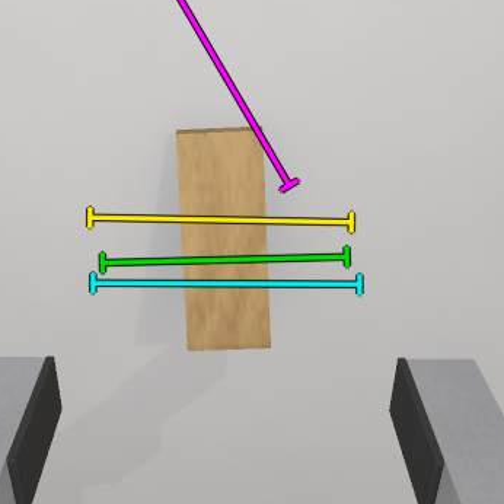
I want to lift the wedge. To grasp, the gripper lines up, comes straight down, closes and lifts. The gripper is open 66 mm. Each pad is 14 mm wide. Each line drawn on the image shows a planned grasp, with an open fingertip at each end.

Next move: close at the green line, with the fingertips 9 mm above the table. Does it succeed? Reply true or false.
true
